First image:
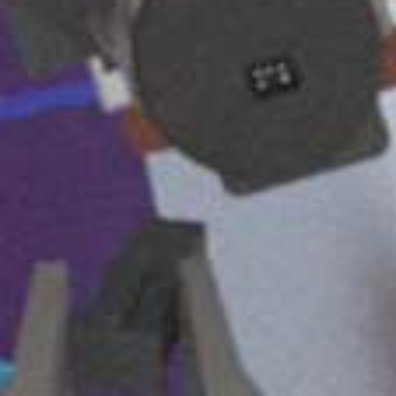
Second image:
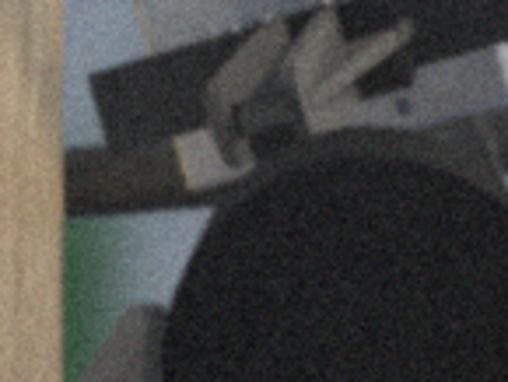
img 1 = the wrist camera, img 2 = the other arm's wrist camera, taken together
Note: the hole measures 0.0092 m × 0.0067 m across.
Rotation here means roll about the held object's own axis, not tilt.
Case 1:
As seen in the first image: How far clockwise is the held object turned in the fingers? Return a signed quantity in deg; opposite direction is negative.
-1
